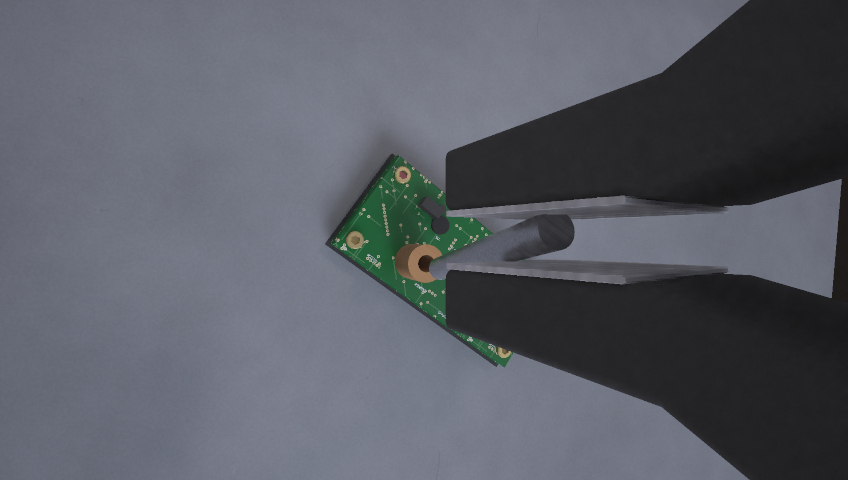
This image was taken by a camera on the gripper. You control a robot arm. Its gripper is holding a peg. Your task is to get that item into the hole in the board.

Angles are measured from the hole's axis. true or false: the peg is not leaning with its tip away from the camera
false

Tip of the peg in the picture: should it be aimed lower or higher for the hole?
higher

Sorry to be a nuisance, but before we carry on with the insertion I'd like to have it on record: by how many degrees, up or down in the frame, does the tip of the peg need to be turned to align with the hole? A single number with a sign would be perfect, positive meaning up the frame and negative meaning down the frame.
+9°

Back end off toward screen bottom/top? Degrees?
Toward screen top, 9°

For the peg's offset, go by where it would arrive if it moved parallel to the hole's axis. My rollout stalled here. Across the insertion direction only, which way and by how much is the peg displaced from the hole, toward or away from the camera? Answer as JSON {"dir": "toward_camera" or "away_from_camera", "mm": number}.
{"dir": "toward_camera", "mm": 12.7}

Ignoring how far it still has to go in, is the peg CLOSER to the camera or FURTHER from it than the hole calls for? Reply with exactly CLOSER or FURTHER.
CLOSER
